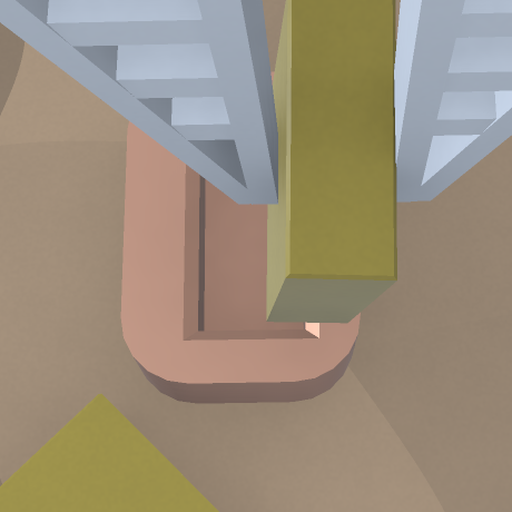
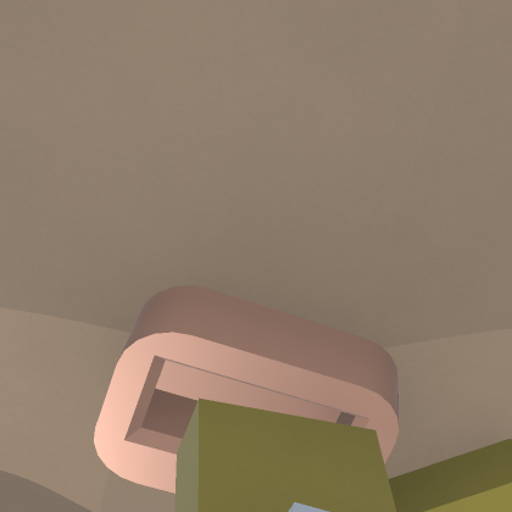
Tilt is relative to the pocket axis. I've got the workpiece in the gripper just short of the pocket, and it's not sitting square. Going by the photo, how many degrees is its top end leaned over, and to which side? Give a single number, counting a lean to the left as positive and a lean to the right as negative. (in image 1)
-4°
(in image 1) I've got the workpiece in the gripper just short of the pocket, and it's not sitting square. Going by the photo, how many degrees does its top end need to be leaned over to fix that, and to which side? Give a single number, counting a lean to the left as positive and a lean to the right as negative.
4°
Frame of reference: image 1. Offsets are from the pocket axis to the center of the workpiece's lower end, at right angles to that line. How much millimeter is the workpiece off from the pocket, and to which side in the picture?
8 mm to the right
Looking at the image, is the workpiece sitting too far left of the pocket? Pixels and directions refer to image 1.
No
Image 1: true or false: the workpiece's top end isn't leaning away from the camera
true
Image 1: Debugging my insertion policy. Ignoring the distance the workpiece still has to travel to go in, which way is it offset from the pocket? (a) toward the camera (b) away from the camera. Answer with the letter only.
a
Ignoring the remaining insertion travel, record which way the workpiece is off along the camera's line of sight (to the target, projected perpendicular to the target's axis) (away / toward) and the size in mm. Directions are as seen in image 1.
Toward, 4 mm
